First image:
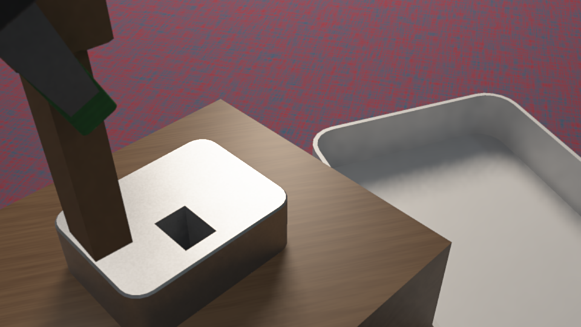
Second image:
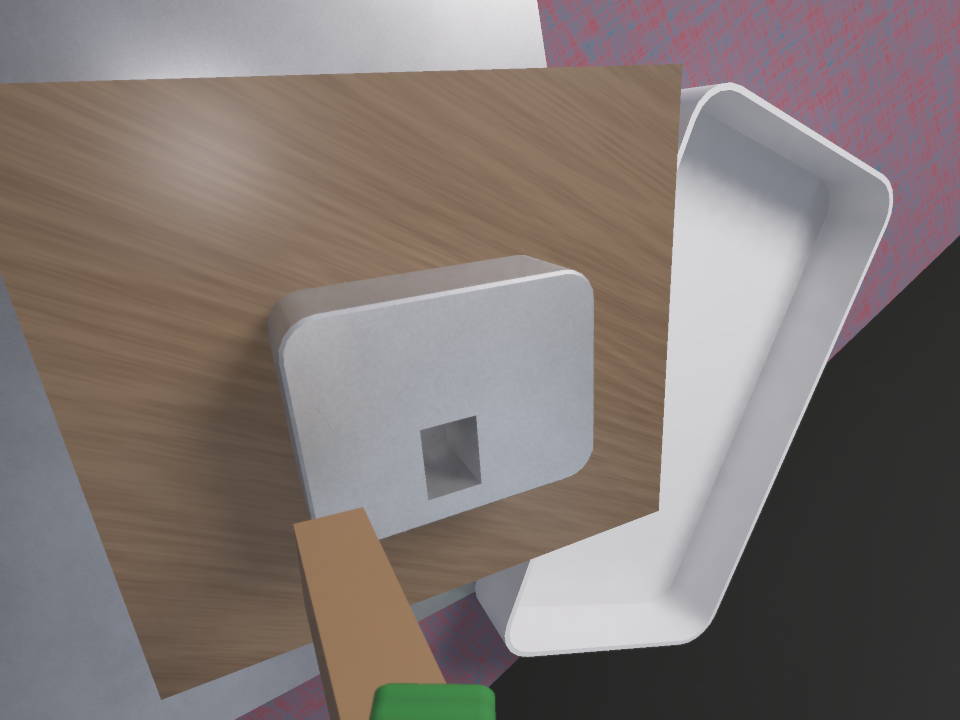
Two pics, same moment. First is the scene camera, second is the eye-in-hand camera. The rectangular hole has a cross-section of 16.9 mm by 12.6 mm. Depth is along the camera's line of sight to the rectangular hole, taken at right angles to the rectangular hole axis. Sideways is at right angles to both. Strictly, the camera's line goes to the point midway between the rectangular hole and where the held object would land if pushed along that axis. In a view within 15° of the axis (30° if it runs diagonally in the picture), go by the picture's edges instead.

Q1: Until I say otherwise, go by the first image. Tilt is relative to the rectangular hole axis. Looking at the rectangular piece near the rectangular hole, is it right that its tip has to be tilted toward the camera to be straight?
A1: No
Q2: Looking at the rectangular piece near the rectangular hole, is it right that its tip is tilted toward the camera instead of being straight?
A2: Yes
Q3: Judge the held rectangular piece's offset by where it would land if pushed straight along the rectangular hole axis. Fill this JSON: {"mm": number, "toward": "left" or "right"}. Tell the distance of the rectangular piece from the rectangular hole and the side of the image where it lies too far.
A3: {"mm": 25, "toward": "left"}
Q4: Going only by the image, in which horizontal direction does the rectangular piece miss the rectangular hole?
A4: Leftward
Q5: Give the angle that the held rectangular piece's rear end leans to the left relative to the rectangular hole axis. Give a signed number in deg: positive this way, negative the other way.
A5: 1.0
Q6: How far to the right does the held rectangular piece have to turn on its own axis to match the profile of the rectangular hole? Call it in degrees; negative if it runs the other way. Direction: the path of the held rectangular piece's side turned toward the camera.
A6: 3.8
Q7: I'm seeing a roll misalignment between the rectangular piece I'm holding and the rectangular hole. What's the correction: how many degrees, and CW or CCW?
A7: 3.8° CCW
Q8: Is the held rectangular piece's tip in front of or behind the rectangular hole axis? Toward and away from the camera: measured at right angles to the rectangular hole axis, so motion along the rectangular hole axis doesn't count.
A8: In front
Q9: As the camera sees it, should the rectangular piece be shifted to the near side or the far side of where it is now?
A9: the far side
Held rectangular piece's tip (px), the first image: (101, 238)
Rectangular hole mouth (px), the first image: (185, 227)
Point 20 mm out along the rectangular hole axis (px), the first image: (178, 180)
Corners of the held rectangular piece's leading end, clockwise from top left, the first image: (73, 233), (105, 217), (130, 243), (97, 261)
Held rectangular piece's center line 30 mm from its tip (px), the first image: (77, 153)
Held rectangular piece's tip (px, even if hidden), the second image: (333, 553)
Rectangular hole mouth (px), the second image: (452, 458)
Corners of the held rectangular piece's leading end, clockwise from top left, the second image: (297, 524), (358, 509), (366, 580), (307, 597)
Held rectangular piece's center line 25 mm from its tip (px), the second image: (368, 659)
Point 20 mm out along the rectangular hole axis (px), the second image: (492, 507)
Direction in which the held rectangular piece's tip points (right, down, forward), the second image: [-0.41, -0.27, 0.87]
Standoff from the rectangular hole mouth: 16 mm
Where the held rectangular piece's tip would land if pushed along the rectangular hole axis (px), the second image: (316, 503)
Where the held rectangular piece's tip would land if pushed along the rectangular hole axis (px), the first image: (111, 277)
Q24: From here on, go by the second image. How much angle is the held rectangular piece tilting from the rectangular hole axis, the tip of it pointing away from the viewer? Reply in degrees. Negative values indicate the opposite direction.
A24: 2.0
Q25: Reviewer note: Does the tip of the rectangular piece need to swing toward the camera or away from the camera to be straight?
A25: The tip needs to swing 2.0° toward the camera.
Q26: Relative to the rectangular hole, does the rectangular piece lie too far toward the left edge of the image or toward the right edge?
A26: It lies too far toward the left edge.
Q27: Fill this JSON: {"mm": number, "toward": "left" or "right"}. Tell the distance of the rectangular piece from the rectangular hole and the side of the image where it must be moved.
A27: {"mm": 28, "toward": "right"}
